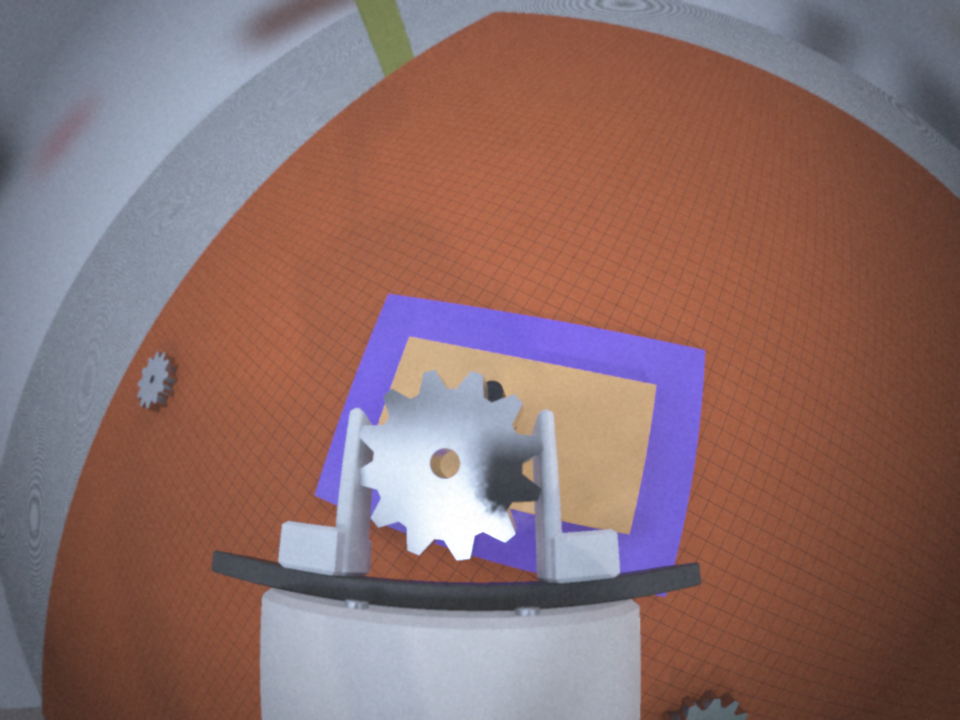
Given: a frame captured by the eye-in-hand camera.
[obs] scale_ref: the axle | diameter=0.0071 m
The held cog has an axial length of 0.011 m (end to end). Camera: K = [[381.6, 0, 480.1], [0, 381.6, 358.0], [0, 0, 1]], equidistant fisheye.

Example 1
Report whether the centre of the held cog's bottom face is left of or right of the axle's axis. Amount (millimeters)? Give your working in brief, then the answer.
Lower end at (453, 465), axle at (491, 391)
Gap along the axis ≈ 12.7 mm
Pushed straight on, it lands at (464, 470)
Its miss has a component of 27.5 px left
Scale that way ≈ 3.29 px/mm
Offset = 27.5 / 3.29 = 8.4 mm
Answer: Left, 8.4 mm
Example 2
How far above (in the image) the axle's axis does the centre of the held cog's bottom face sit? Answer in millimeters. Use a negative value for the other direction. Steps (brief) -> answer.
Lower end at (453, 465), axle at (491, 391)
Gap along the axis ≈ 12.7 mm
Pushed straight on, it lands at (464, 470)
Its miss has a component of 78.3 px down in the image
Scale that way ≈ 3.25 px/mm
Offset = 78.3 / 3.25 = 24.1 mm
Answer: -24.1
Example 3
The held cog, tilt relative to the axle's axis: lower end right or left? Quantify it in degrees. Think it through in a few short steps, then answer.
Lower end at (453, 465)
10 mm back along its center line: (445, 463)
If it were straight, that would be at (444, 460)
The difference has a component of 1.8 px right
At about 4.06 px/mm, that's 1.8 / 4.06 = 0.4 mm
Its top leans asin(0.4 / 10) = 2° that way, so its lower end points left
Answer: Left, 2°
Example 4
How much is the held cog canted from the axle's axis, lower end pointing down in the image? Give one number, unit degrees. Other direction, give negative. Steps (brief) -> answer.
Lower end at (453, 465)
10 mm back along its center line: (445, 463)
If it were straight, that would be at (444, 460)
The difference has a component of 3.4 px down in the image
At about 4.13 px/mm, that's 3.4 / 4.13 = 0.8 mm
Its top leans asin(0.8 / 10) = 5° that way, so its lower end points up in the image
Answer: -5
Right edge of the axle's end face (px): (503, 390)
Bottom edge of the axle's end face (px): (491, 402)
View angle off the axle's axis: 19°
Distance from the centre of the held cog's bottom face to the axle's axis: 25.5 mm
